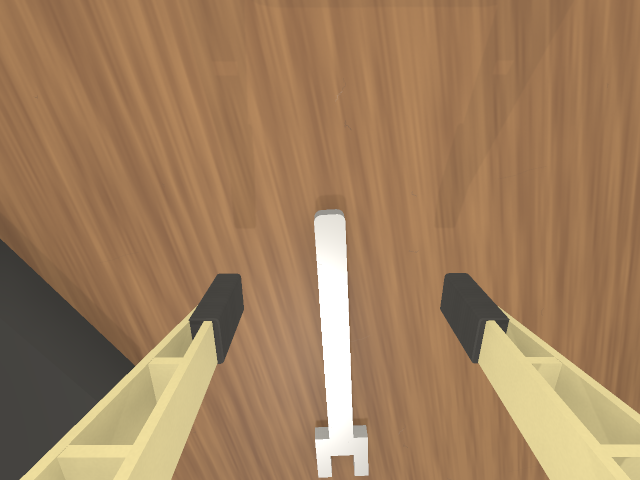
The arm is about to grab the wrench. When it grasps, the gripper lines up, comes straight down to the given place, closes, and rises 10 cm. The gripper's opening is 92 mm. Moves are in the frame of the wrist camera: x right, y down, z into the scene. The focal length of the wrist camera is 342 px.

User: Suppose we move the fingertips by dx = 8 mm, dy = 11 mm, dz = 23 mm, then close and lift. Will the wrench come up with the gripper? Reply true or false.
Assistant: false

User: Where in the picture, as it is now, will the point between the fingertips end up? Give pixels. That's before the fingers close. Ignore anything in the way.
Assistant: (355, 305)

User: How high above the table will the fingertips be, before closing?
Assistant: 17 mm

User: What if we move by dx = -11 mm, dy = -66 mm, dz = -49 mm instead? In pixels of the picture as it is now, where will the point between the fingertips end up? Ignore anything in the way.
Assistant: (319, 110)
